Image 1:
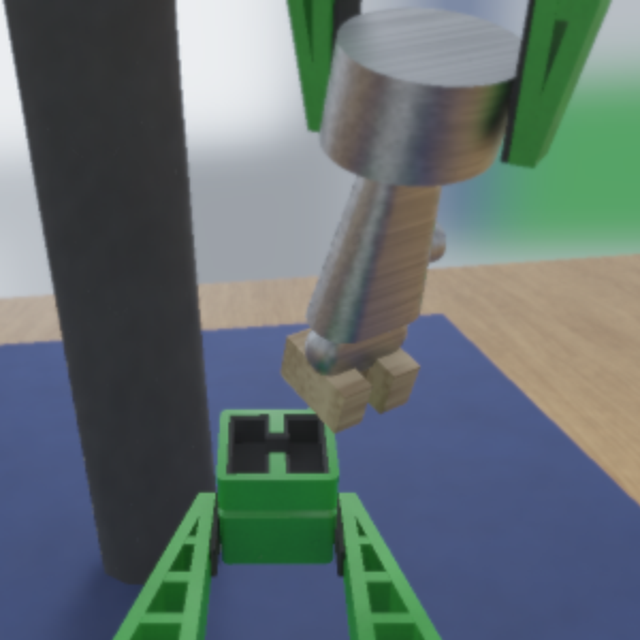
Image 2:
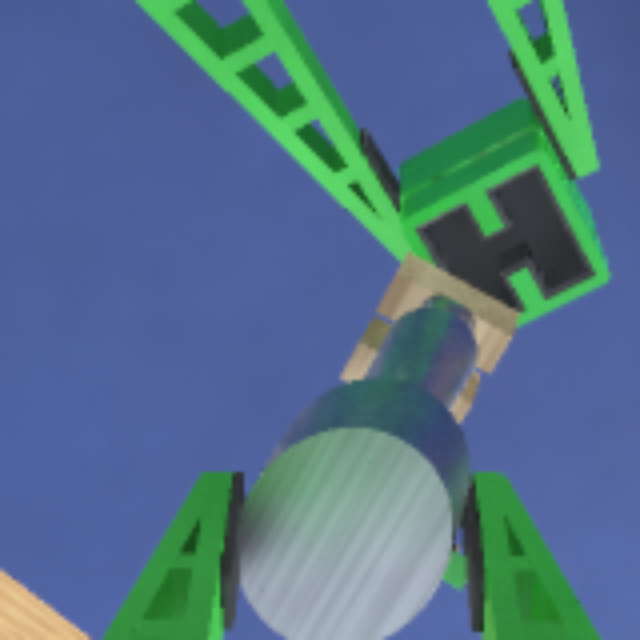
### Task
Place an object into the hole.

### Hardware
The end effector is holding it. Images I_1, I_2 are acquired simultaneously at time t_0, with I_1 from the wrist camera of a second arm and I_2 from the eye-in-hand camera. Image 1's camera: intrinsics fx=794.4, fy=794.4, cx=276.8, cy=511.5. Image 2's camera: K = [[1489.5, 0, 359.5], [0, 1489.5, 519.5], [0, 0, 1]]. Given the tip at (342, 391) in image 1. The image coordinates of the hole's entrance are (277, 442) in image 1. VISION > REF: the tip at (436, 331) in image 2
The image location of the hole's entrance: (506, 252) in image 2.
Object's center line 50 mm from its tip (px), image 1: (414, 125)

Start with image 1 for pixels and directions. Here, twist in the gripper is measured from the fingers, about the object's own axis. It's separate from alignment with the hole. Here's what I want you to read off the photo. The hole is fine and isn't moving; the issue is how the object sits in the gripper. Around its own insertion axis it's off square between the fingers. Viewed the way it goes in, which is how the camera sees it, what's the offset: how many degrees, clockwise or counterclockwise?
26 degrees clockwise
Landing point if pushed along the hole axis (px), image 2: (433, 296)

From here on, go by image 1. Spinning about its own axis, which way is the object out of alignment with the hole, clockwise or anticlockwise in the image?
It's out anticlockwise.

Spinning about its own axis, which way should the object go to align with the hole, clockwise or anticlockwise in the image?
It should go clockwise.
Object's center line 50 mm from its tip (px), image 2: (362, 497)
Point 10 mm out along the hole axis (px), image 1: (277, 399)
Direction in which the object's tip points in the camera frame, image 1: [-0.13, 0.61, 0.78]
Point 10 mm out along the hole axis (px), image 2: (511, 282)

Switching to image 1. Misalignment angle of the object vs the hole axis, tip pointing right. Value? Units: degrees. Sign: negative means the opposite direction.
-8
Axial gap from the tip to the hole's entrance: 11.1 mm
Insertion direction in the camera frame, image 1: [0.00, 0.75, 0.67]

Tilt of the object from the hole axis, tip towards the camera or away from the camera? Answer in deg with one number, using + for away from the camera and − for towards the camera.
10

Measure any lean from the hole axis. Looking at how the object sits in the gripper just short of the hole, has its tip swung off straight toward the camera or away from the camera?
Its tip has swung 10° away from the camera.
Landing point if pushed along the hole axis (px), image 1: (339, 439)

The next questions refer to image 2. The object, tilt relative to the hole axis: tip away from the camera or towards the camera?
Away

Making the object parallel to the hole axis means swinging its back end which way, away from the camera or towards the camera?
Away

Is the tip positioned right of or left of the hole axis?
Left

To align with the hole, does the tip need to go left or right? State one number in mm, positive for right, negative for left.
11.1
